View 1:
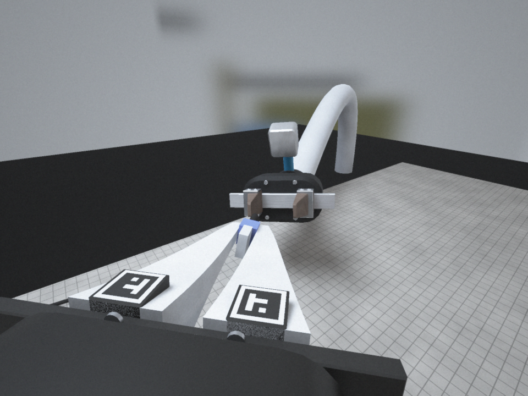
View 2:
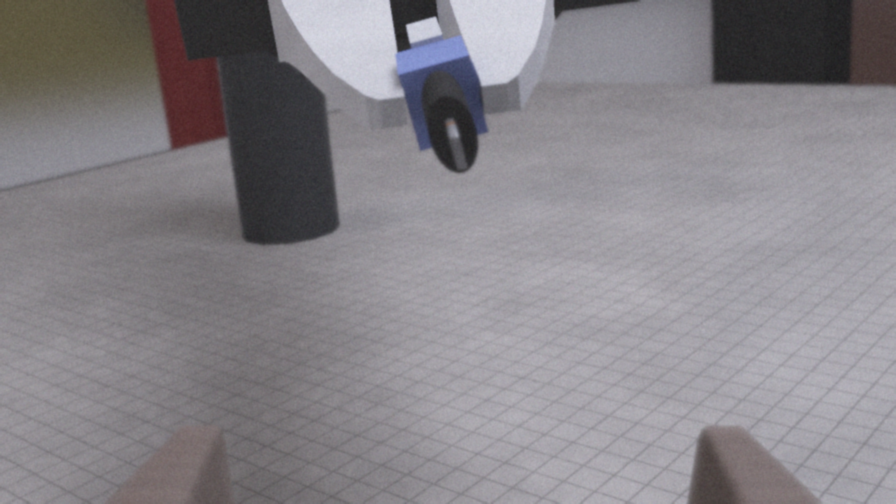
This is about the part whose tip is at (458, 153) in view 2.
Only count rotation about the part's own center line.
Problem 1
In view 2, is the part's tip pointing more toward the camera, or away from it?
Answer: Toward
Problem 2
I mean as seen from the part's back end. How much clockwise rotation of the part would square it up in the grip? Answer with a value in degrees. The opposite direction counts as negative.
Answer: -8
